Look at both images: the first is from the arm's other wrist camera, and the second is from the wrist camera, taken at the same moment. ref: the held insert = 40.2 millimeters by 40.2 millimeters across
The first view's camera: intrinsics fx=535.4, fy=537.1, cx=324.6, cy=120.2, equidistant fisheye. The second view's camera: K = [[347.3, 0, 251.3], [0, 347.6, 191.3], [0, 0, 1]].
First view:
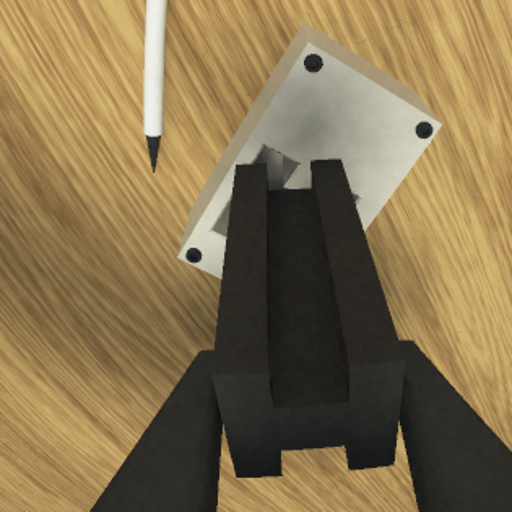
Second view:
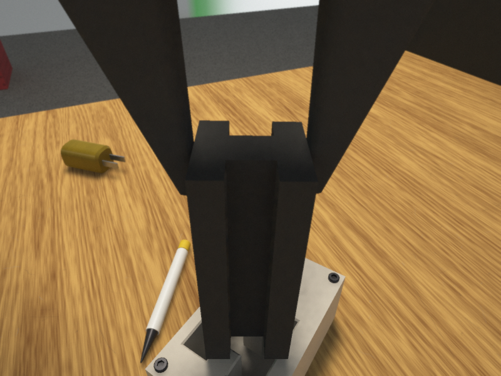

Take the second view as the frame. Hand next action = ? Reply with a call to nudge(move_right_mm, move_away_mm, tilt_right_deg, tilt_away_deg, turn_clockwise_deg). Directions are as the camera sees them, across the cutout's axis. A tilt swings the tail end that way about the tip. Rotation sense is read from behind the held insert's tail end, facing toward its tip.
nudge(-2.9, -4.4, -1, -1, 34)
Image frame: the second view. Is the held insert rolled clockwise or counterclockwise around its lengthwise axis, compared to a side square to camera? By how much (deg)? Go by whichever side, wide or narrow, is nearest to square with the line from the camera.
1° counterclockwise
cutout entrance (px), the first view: (284, 215)
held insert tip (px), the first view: (291, 208)
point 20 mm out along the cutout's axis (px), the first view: (285, 242)
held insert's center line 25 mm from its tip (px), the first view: (294, 241)
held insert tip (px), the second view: (247, 321)
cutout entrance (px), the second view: (242, 332)
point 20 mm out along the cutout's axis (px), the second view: (241, 310)
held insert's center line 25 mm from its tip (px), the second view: (247, 293)
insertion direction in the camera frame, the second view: [0.00, 0.78, 0.62]
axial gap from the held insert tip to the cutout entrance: 2.3 mm
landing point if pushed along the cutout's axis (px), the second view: (247, 324)
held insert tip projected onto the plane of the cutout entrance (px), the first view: (290, 205)
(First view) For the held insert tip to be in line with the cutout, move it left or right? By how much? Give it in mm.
2.7 mm left
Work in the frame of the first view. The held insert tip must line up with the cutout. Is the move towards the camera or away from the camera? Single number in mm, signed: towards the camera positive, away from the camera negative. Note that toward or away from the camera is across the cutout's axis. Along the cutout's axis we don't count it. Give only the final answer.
-4.5
